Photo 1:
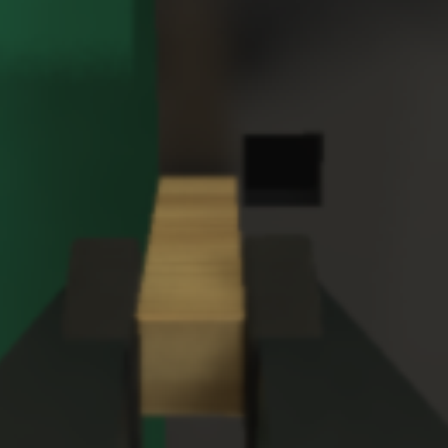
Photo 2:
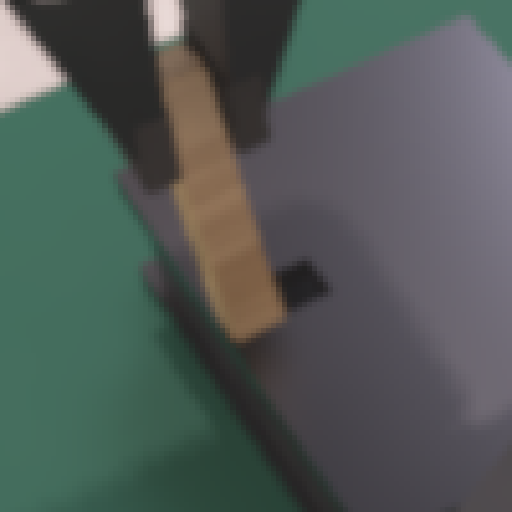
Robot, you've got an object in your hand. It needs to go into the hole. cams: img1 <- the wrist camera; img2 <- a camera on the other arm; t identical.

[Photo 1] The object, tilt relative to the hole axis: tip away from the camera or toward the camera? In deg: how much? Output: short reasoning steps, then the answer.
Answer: If it were straight, the object would be seen about 25° from end-on
It's seen about 14° from end-on
Its rear end leans 25 - 14 = 11° toward the camera, so its tip points away from the camera
Answer: 11 deg away
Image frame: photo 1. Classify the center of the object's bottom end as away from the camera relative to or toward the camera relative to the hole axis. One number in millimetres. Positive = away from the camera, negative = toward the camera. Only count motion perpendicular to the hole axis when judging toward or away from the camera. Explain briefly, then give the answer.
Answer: Photo 1: tip at (198, 212), hole at (282, 170)
Photo 2: tip at (251, 318), hole at (295, 286)
Let g be the gap along the axis, d the offset away from photo 1's camera, and s the offset to the right in photo 1
s ≈ -9.1 mm
In photo 1 it looks 2.8 mm out along the axis: 0.4 g + 0.91 d + 0.07 s = 2.8
In photo 2 it looks -3.3 mm out along the axis: 0.66 g - 0.69 d + 0.31 s = -3.3
Solving: g = 2.2 mm, d = 2.8 mm
Answer: 2.8
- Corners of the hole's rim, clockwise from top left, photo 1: (243, 134), (324, 133), (321, 206), (242, 207)
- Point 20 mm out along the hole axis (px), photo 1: (297, 258)
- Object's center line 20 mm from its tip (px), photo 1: (195, 267)
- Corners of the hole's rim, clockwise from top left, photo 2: (258, 280), (307, 256), (333, 291), (283, 315)
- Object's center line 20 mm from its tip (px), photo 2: (215, 212)
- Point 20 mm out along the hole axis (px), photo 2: (277, 194)
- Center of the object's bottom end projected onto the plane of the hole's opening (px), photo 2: (253, 327)
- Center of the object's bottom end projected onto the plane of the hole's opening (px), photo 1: (197, 203)
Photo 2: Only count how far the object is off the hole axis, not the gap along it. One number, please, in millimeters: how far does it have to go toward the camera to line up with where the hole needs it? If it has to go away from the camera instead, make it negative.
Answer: -6.2 mm
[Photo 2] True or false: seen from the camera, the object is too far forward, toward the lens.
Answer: True
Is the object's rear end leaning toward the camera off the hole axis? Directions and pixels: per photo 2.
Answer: No
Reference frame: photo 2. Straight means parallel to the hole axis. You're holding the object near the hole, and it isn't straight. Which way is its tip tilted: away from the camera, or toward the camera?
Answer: toward
